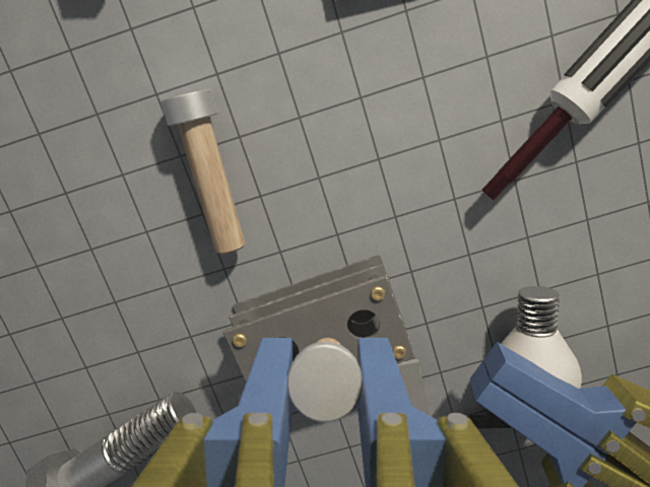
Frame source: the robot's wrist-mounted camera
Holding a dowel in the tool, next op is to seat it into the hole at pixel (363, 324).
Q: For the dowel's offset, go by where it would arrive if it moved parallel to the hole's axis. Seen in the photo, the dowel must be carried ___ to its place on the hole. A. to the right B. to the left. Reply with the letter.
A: A
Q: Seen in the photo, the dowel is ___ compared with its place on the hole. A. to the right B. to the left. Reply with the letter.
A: B
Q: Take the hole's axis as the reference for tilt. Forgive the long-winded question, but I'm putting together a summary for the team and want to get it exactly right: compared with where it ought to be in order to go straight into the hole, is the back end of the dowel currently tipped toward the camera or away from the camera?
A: Toward
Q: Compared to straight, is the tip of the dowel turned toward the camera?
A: No
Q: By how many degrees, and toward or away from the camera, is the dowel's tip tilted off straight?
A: 21 degrees, away from the camera.
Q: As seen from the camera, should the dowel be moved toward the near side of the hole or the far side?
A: near
